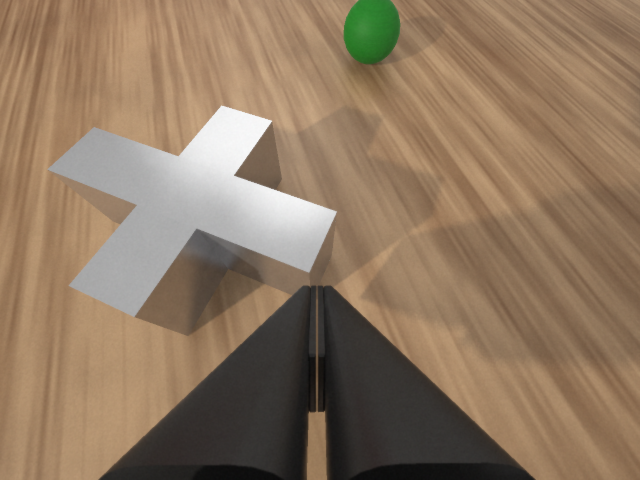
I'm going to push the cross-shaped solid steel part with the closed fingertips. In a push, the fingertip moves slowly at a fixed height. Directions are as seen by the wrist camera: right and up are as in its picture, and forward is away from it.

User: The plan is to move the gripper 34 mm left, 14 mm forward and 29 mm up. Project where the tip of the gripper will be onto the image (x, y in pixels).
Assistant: (224, 221)

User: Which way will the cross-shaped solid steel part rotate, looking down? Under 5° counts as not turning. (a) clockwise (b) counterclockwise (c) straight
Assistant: b

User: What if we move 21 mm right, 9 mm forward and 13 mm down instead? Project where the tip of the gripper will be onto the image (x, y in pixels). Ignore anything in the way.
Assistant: (378, 341)

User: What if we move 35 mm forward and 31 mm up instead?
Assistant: (317, 219)

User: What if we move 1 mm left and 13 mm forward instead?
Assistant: (315, 300)

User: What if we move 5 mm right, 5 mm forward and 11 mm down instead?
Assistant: (330, 336)
